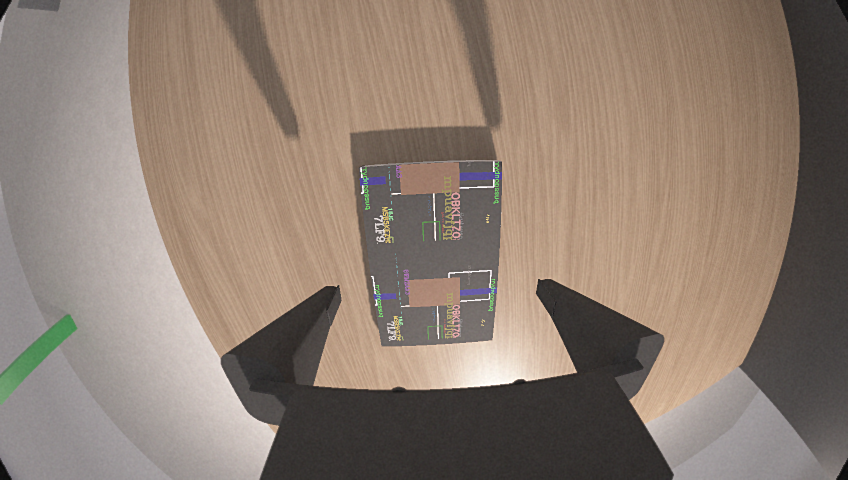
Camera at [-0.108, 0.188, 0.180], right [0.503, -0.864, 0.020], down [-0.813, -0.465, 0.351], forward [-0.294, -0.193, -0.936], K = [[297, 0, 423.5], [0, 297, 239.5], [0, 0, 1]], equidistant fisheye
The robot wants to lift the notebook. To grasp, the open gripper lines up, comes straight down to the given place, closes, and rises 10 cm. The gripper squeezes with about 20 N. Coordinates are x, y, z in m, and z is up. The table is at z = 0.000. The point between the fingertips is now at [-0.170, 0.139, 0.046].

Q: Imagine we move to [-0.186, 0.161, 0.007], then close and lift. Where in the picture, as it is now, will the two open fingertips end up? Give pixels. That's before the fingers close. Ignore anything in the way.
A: [315, 265] and [476, 262]

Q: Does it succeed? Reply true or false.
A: false

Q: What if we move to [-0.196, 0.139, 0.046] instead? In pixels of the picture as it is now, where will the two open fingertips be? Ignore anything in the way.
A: [324, 325] and [509, 321]

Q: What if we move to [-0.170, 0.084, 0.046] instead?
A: [427, 333] and [593, 318]

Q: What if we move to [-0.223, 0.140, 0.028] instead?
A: [317, 334] and [476, 333]
